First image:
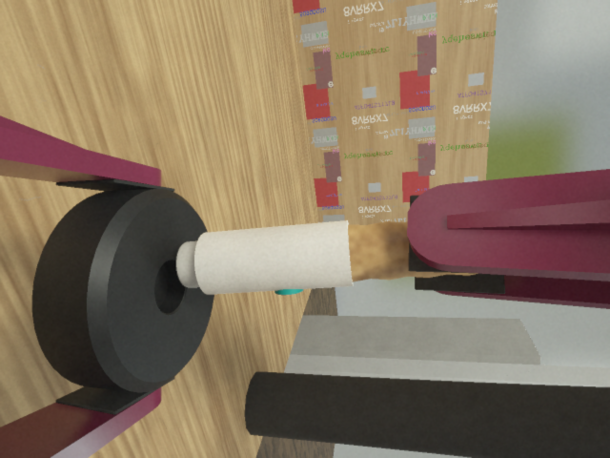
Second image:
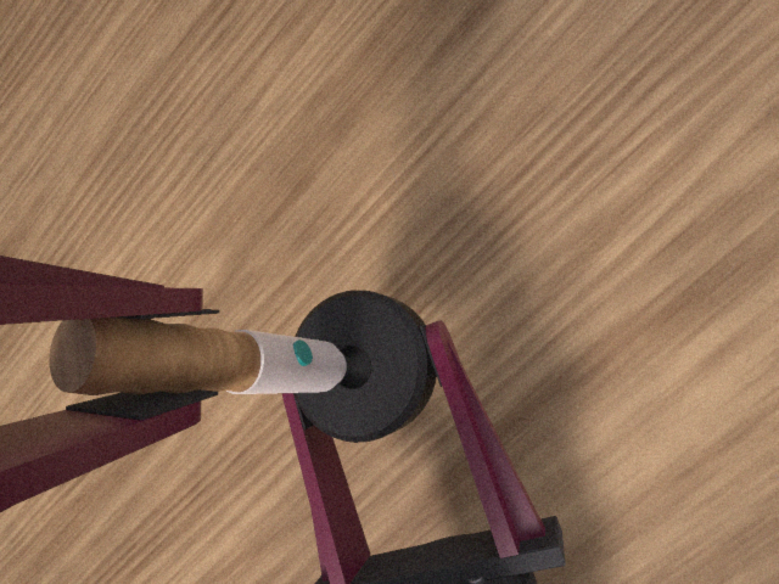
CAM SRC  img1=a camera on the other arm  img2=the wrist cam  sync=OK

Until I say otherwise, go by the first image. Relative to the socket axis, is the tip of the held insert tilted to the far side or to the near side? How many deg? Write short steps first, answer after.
If it were straight, the held insert would be seen about 59° from end-on
It's seen about 63° from end-on
Its rear end leans 63 - 59 = 4° to the far side, so its tip points to the near side
Final answer: Near side, 4°
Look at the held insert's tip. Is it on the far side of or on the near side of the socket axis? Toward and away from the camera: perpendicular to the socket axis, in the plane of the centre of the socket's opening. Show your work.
The first image: tip at (187, 264), socket at (172, 286)
The second image: tip at (331, 366), socket at (351, 367)
Let g be the gap along the axis, d the offset away from the first image's camera, and s the offset downward in the first image
s ≈ -5.7 mm
In the first image it looks 3.3 mm out along the axis: 0.84 g + 0.54 d + 0.02 s = 3.3
In the second image it looks -0.5 mm across the axis (down is positive): -0.99 d - 0.11 s = -0.5
Solving: g = 3.3 mm, d = 1.1 mm
Final answer: Far side
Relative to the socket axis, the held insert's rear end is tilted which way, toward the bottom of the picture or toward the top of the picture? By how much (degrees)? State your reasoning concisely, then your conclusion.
Tip at (187, 264)
50 mm back along its center line: (377, 251)
If it were straight, that would be at (378, 268)
The difference has a component of 17.7 px toward the top of the picture
At about 4.16 px/mm, that's 17.7 / 4.16 = 4.3 mm
Its rear end leans asin(4.3 / 50) = 5° that way, so its tip points toward the bottom of the picture
Final answer: Up, 5°
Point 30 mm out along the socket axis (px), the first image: (281, 289)
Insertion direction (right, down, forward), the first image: [-0.97, 0.01, 0.23]
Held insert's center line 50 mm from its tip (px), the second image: (218, 360)
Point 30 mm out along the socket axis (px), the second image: (306, 370)
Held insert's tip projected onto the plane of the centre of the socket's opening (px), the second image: (335, 366)
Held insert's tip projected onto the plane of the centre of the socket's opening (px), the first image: (176, 264)
